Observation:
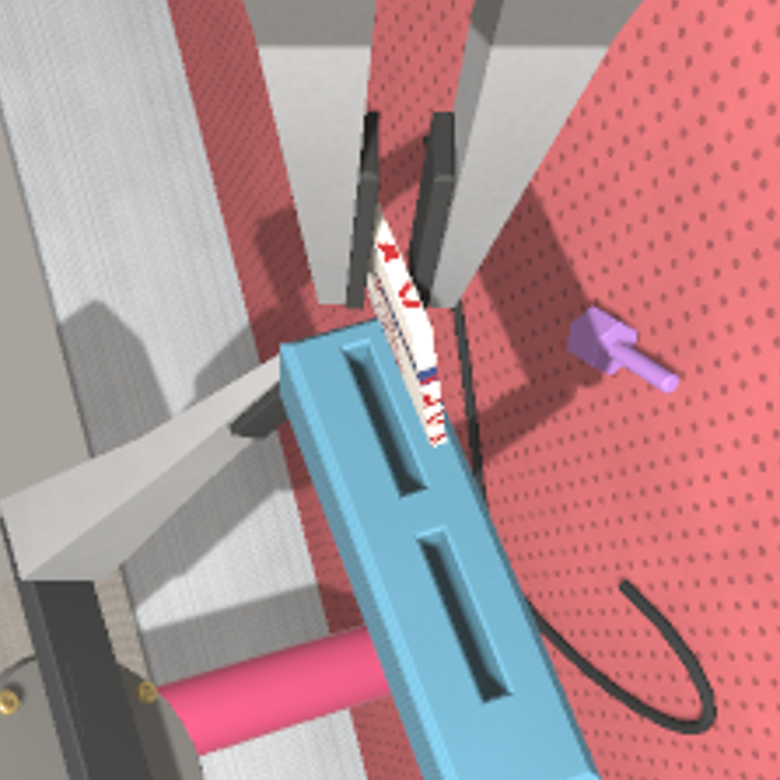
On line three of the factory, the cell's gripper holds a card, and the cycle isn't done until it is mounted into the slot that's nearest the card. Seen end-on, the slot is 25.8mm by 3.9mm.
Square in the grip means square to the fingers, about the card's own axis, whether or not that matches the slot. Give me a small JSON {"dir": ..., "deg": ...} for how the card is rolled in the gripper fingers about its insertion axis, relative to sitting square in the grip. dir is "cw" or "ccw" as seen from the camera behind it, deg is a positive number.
{"dir": "ccw", "deg": 20}
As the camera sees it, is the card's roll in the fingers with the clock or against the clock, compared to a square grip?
against the clock
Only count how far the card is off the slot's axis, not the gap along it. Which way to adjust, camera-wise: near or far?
Far.
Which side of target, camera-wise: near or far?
Near.
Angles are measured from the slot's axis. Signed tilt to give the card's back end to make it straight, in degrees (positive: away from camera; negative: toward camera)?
+5°
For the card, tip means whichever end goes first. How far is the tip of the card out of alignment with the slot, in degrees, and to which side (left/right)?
10 degrees, right
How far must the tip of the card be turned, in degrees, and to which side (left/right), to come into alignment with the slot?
10 degrees, left
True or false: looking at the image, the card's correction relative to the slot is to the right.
False
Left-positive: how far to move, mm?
2 mm
